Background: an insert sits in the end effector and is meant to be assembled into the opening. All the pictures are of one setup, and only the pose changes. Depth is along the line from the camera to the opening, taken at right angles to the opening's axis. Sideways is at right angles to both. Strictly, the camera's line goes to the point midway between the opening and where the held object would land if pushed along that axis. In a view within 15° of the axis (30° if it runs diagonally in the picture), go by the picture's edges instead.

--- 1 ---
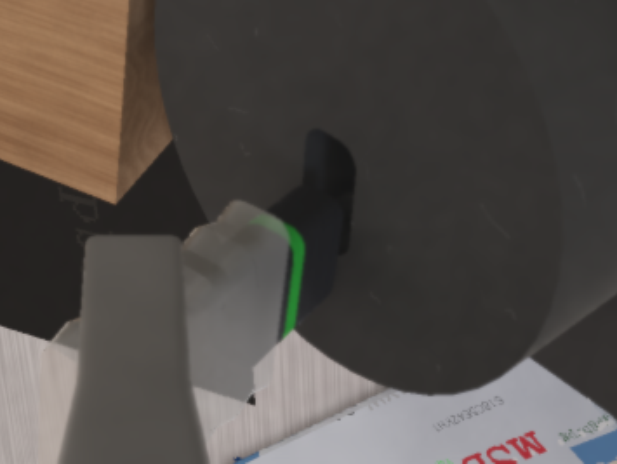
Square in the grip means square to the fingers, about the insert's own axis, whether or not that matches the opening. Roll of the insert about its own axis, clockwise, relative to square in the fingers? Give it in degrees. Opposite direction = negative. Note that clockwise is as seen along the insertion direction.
1
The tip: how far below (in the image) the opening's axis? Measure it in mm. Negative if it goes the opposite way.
4.7
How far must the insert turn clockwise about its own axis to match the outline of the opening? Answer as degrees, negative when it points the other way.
0
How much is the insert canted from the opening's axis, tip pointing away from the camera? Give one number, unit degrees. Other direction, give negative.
12
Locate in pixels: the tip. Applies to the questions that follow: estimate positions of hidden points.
(314, 239)

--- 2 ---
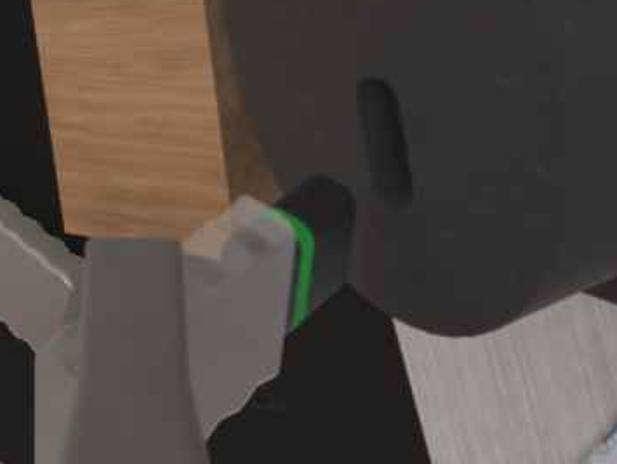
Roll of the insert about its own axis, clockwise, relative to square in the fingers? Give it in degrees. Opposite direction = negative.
3
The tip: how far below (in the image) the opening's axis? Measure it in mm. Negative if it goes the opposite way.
8.4
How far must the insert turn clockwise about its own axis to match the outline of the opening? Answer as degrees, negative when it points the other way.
-26
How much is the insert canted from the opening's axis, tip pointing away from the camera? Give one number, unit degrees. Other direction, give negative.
15
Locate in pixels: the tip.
(328, 228)

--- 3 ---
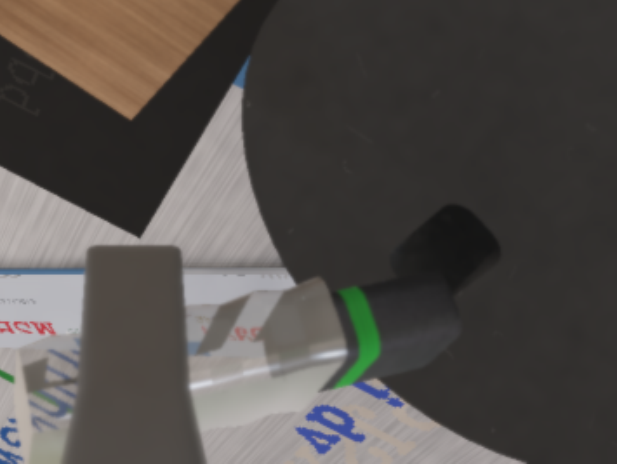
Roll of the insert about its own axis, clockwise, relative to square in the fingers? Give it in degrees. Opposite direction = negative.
30
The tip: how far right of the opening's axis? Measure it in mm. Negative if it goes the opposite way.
4.2
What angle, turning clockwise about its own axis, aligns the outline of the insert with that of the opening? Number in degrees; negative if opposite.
2
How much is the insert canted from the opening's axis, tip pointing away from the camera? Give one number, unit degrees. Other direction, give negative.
-17
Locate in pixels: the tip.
(431, 318)

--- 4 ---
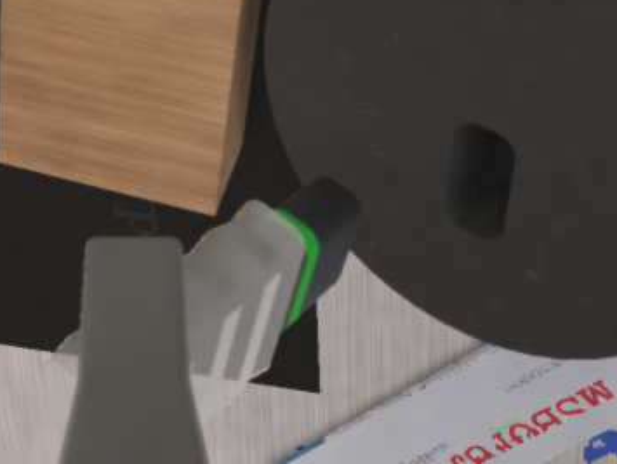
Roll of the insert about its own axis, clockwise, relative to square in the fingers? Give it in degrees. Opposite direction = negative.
11
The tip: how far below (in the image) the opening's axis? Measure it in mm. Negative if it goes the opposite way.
-8.6
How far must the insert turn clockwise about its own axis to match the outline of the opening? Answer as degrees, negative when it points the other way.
-11
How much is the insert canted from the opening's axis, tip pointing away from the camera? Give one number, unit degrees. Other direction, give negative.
0
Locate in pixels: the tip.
(328, 228)

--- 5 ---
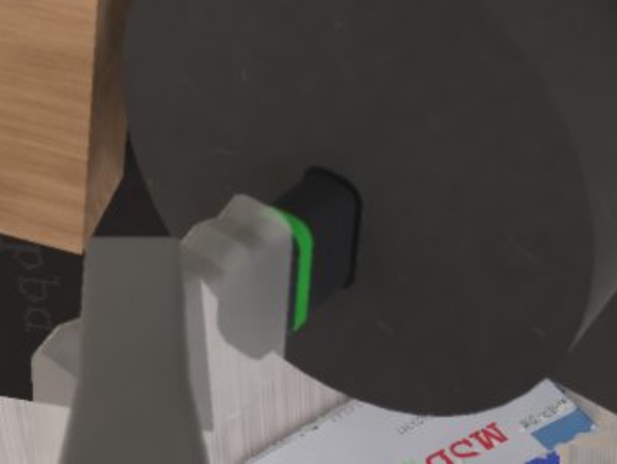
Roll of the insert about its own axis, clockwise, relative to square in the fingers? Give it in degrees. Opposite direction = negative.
0
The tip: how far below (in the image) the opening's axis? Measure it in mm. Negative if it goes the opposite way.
0.0
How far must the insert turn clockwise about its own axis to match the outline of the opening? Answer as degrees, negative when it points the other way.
0
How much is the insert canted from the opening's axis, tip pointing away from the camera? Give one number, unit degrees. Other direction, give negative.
0
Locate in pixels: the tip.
(328, 228)
